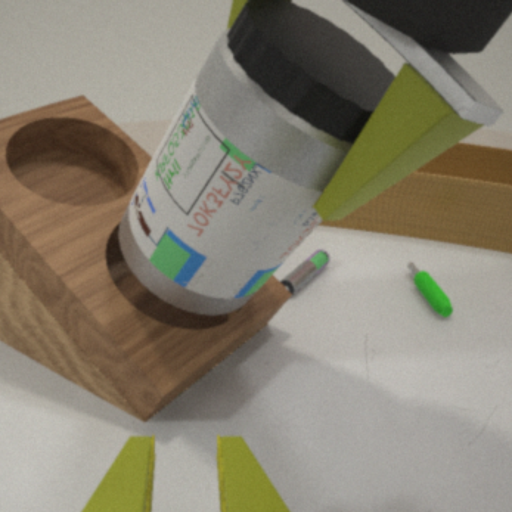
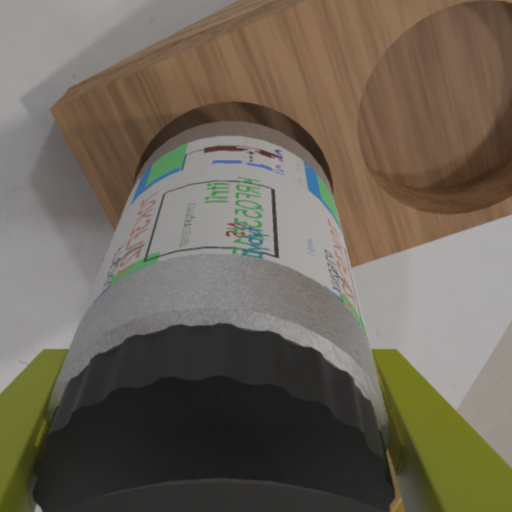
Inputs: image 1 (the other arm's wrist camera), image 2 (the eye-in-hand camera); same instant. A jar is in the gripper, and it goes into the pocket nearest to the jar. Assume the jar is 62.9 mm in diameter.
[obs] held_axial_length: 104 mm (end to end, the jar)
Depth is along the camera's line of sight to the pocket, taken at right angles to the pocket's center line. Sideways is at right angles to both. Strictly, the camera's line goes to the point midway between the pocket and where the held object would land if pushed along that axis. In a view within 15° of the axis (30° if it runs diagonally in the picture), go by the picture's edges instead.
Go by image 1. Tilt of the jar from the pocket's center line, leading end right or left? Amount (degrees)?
left, 4°

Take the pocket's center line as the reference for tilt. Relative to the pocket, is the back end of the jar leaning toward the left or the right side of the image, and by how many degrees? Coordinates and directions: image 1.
Toward the right side, 4 degrees

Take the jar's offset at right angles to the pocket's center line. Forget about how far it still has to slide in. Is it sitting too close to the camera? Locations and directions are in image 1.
No

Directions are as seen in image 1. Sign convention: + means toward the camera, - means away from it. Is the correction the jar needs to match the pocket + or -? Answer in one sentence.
The correction is +.
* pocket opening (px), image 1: (179, 265)
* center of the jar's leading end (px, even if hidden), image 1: (189, 252)
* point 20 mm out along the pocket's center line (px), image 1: (196, 234)
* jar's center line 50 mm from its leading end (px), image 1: (248, 169)
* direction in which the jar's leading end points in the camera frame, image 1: [-0.41, 0.46, 0.79]
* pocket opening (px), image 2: (232, 201)
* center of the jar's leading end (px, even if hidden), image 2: (231, 216)
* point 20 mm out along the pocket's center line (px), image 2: (233, 228)
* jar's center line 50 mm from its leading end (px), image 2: (225, 313)
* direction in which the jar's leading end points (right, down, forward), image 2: [0.05, -0.52, 0.85]
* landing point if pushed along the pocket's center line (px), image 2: (231, 205)
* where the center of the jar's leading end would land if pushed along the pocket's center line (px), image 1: (182, 265)

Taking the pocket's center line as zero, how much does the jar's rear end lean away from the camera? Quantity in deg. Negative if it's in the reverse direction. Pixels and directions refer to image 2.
3
